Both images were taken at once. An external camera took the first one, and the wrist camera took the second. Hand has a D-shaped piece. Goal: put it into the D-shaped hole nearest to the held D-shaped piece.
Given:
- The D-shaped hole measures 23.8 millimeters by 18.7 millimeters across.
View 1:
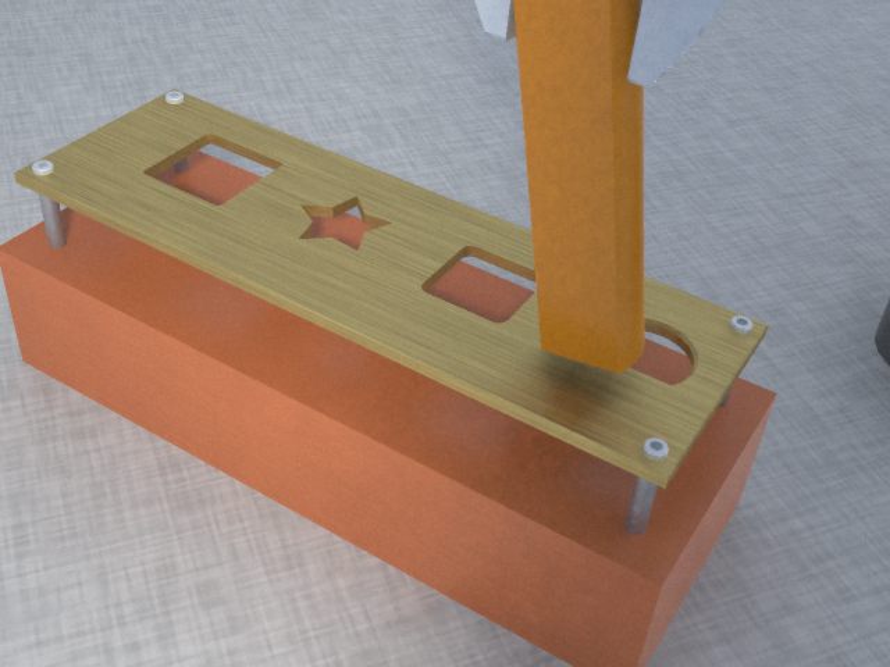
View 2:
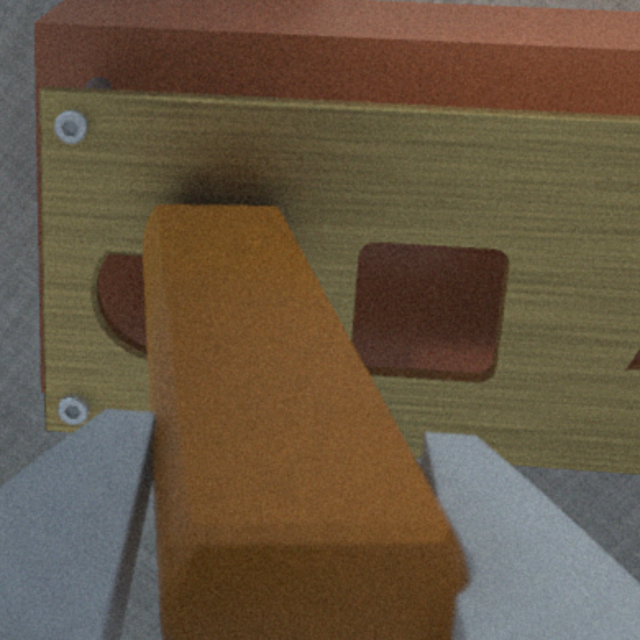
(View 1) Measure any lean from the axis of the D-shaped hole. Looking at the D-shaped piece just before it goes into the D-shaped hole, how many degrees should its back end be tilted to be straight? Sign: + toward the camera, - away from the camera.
-3°
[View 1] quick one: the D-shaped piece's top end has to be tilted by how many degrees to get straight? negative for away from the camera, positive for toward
-3°
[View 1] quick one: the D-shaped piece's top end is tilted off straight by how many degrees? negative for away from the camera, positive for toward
+3°
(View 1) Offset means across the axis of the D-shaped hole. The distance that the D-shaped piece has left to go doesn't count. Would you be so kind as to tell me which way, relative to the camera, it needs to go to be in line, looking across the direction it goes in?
Away from the camera
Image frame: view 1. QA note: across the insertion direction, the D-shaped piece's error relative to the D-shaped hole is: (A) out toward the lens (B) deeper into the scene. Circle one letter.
A
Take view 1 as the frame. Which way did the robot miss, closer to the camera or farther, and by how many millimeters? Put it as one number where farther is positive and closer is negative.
-9.2 mm
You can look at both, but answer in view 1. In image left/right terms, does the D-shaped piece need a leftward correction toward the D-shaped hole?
No
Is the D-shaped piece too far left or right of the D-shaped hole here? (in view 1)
left
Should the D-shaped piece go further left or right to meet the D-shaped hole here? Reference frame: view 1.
right
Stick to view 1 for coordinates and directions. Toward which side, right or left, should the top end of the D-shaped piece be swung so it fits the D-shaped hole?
right
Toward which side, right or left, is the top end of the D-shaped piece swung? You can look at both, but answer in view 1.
left
